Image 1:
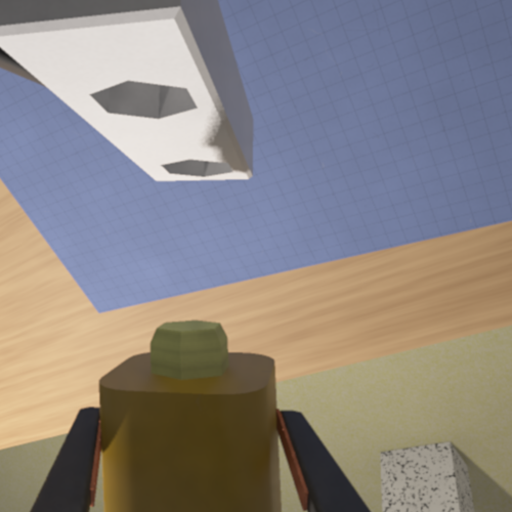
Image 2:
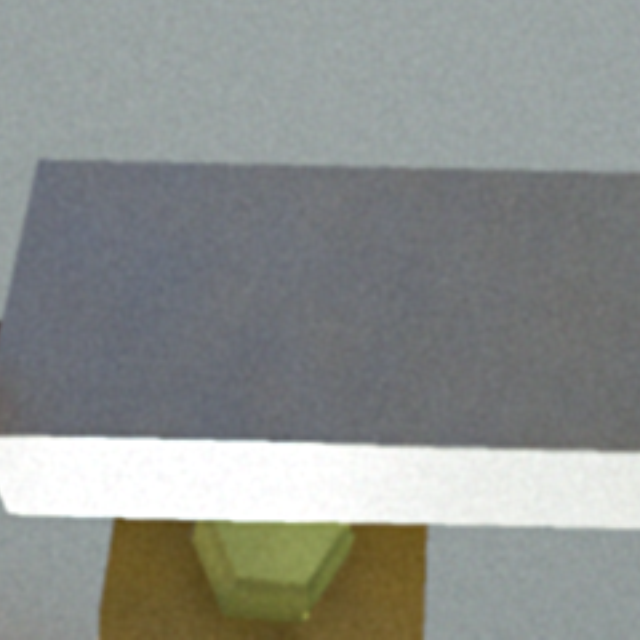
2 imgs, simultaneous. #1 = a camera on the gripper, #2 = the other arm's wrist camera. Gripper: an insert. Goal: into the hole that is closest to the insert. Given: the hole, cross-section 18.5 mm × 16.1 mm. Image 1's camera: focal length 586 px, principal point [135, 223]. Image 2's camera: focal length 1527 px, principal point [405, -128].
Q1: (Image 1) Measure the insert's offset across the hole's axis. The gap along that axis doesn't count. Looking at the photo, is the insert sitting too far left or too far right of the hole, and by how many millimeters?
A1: Too far left, 0.9 mm
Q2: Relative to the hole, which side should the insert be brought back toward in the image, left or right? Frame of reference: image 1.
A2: Right
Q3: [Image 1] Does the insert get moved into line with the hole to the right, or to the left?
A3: right
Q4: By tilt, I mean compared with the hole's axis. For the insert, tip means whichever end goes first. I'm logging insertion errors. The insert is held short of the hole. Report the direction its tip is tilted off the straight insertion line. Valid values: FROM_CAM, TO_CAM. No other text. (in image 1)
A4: TO_CAM
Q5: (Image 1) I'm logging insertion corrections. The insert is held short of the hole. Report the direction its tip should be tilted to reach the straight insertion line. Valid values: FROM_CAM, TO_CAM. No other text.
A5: FROM_CAM
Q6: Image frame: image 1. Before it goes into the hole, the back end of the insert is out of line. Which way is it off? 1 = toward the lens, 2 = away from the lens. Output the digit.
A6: 2
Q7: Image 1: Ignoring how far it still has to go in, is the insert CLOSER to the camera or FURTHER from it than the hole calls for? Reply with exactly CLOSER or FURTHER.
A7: CLOSER
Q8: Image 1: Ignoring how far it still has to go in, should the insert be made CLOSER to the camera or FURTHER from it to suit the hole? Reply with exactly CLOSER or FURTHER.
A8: FURTHER
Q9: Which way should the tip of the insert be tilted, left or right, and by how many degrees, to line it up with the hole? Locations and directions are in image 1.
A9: Right, 4.2 degrees
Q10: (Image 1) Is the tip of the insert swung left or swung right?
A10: It's swung left.
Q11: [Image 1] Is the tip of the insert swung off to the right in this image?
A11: No.
